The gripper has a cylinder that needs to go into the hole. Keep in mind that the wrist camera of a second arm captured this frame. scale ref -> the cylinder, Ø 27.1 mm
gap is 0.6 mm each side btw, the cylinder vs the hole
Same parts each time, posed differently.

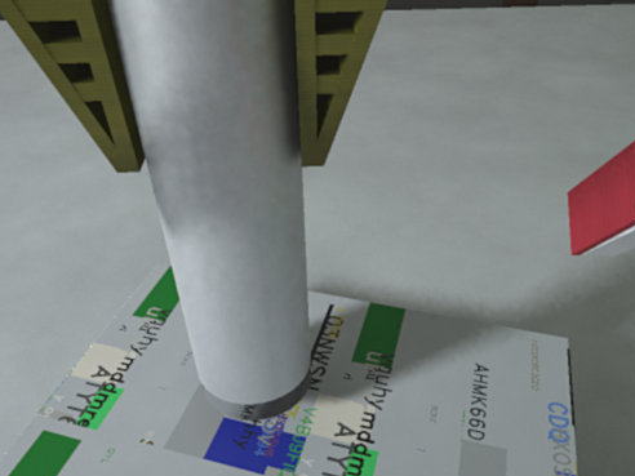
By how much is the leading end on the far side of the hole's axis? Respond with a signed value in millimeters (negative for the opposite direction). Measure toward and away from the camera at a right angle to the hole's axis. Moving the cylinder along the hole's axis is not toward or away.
-4

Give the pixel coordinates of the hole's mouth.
(257, 374)

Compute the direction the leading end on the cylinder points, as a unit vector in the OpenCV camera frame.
[0.03, 0.77, 0.64]

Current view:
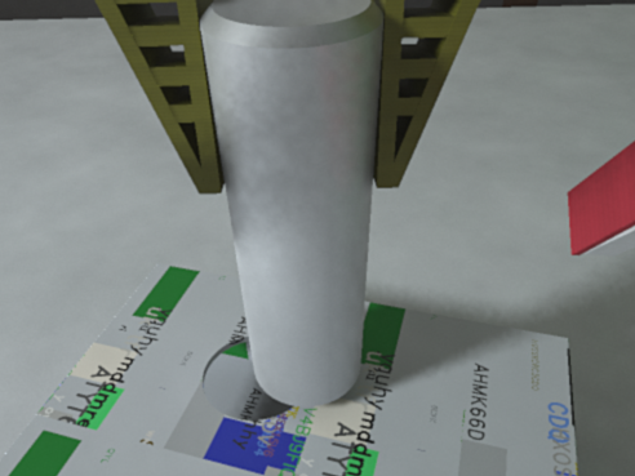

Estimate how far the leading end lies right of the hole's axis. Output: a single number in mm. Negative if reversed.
13

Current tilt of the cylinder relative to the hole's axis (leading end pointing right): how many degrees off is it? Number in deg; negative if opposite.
0

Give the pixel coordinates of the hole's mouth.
(257, 374)

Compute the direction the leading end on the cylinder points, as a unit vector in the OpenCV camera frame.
[0.02, 0.71, 0.70]

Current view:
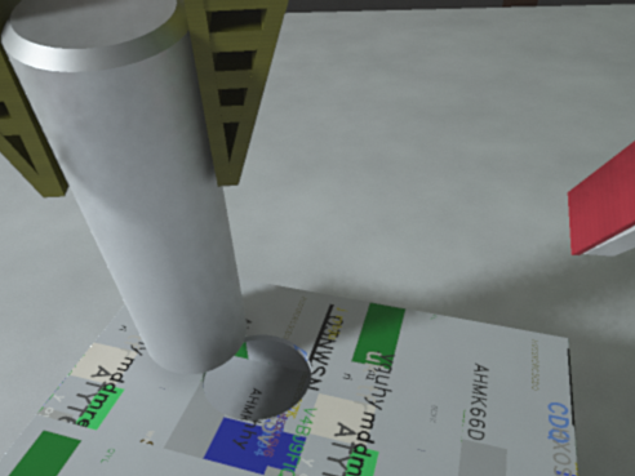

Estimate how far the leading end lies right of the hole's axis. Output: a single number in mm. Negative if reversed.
-13

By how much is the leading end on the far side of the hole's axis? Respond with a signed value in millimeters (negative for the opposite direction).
15

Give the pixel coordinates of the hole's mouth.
(257, 374)

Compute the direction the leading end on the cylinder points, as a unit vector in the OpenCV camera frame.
[0.00, 0.60, 0.80]

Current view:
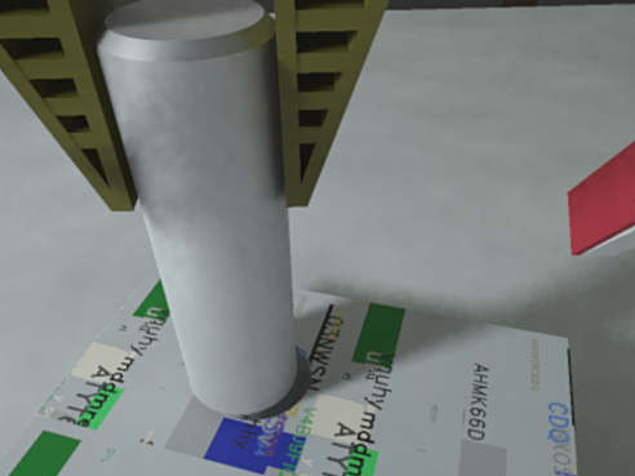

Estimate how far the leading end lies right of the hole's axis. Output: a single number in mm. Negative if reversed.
-3

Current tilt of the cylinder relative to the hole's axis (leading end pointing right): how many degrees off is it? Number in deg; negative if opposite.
0

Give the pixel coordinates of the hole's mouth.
(257, 374)

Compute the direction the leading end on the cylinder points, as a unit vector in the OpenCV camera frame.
[0.01, 0.72, 0.69]

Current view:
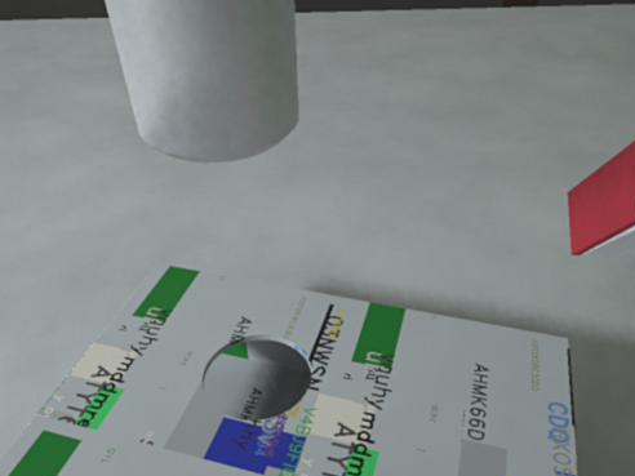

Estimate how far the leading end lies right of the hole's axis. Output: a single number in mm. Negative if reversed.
0

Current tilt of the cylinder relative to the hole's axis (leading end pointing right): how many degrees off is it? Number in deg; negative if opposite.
0

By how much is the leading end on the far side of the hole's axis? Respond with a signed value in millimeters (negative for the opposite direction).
0

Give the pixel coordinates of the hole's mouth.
(257, 374)

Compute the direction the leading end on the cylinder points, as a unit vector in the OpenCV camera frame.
[0.02, 0.73, 0.69]

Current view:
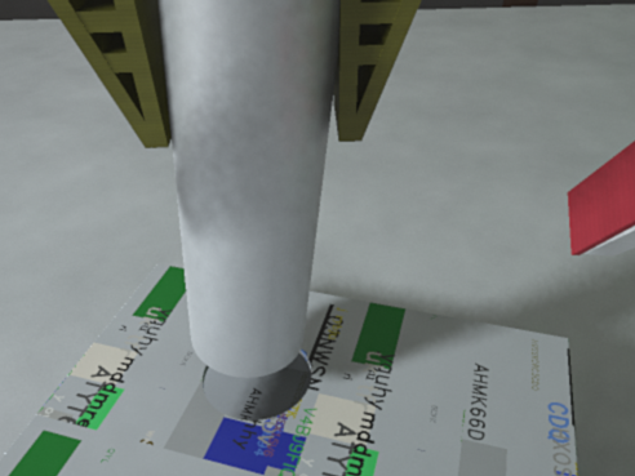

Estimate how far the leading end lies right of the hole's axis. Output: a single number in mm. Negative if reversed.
-1

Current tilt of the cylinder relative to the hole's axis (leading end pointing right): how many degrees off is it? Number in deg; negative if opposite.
-6

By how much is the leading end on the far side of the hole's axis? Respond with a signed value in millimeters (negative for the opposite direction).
2

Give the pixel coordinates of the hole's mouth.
(257, 374)

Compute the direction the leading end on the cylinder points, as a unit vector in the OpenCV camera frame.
[-0.09, 0.71, 0.69]

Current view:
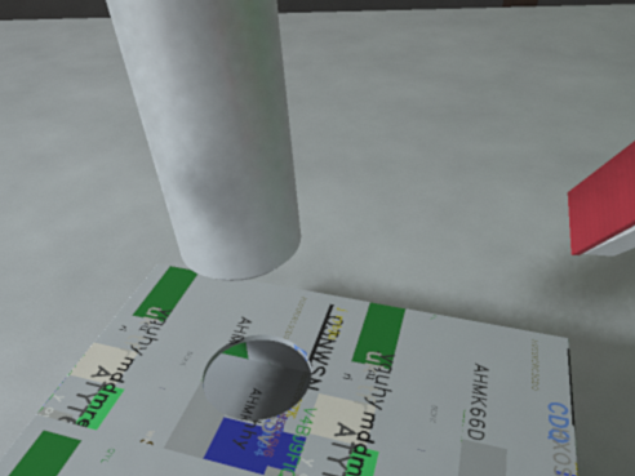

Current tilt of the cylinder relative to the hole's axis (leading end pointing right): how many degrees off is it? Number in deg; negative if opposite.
3

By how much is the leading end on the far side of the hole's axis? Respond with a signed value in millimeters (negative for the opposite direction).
9

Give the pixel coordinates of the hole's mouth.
(257, 374)

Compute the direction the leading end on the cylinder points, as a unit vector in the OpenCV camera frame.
[0.07, 0.74, 0.67]

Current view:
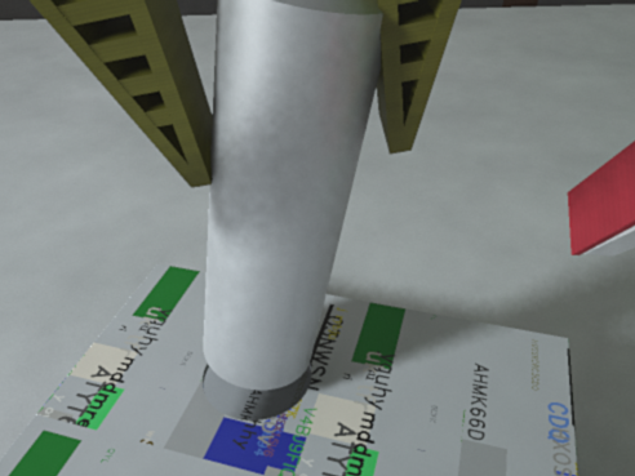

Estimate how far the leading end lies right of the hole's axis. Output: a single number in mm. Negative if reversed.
1

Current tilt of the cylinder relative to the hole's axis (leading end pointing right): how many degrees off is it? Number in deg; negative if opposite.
-11

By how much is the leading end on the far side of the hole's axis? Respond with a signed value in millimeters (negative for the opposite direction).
2

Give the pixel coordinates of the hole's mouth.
(257, 374)

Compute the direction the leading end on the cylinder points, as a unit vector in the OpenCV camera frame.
[-0.16, 0.73, 0.66]
